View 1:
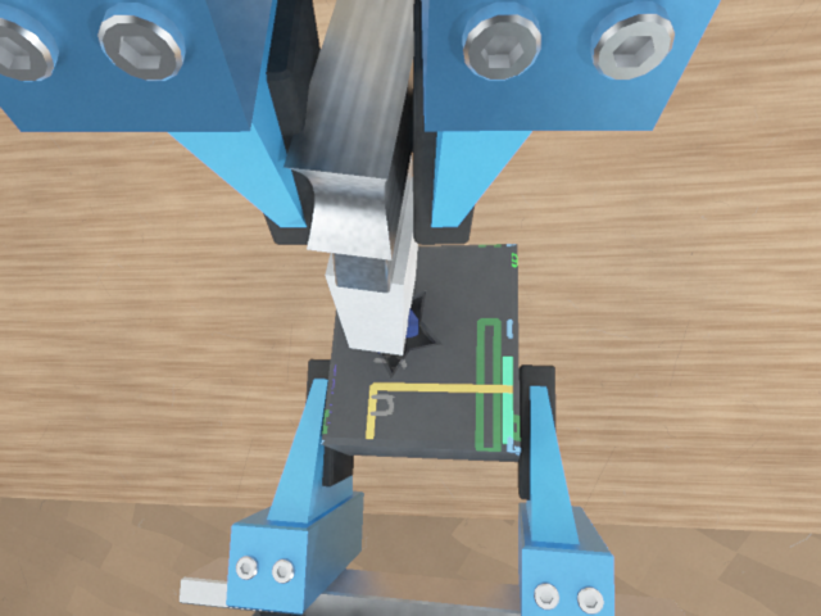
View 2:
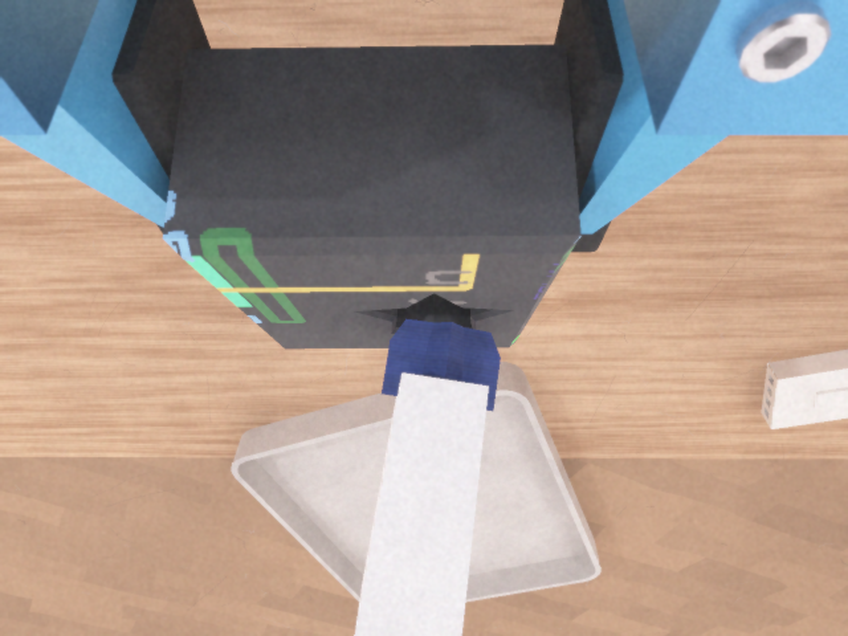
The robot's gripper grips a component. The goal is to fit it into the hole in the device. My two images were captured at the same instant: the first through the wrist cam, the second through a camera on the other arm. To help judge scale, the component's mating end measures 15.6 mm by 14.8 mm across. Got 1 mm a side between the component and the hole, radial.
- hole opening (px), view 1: (394, 328)
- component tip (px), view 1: (385, 326)
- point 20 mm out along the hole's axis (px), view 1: (375, 296)
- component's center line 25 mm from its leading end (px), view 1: (380, 269)
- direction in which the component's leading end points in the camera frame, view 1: [0.00, 0.46, 0.89]
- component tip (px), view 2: (447, 327)
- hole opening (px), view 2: (433, 318)
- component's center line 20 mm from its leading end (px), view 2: (426, 468)
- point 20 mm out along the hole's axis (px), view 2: (434, 460)
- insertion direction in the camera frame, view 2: [0.00, -0.96, 0.27]
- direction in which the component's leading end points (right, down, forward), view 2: [0.15, -0.98, 0.14]
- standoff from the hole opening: 1 mm
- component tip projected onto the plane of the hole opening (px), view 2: (447, 318)
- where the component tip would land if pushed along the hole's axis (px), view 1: (386, 328)
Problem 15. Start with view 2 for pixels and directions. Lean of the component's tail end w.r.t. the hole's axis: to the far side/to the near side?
far side
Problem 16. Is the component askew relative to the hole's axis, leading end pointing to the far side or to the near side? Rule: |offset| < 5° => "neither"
near side
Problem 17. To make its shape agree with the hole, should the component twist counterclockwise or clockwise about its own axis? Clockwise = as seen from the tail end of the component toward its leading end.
counterclockwise
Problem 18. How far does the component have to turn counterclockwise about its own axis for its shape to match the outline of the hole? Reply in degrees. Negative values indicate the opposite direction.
5
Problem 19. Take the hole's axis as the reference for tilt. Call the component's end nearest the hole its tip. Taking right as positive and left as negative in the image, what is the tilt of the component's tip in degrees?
9°
